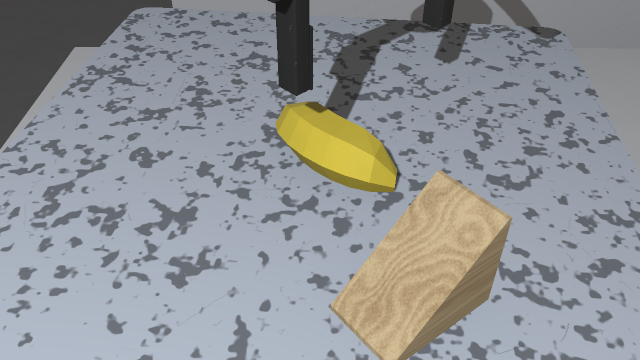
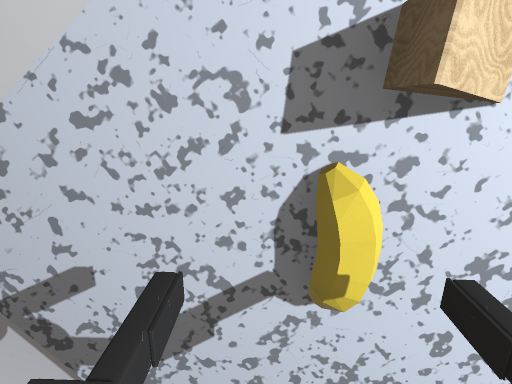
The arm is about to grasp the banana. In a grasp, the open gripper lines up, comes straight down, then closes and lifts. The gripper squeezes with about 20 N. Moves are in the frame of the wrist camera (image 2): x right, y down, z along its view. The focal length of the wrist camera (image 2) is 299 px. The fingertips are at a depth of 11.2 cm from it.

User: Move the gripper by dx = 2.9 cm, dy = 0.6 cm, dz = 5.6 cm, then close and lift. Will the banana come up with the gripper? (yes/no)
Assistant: yes

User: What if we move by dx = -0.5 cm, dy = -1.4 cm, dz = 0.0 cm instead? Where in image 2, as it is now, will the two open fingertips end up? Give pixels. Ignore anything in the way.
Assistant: (170, 248) and (428, 254)

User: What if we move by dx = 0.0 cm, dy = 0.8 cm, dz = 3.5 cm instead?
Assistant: (201, 279) and (396, 284)

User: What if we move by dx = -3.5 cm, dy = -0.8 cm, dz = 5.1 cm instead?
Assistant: (142, 242) and (317, 246)

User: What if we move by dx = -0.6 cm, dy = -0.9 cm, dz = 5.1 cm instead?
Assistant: (194, 239) and (372, 243)

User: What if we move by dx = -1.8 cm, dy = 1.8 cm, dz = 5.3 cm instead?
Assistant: (173, 289) and (348, 293)

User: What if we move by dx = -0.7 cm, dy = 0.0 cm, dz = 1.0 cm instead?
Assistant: (174, 278) and (410, 284)
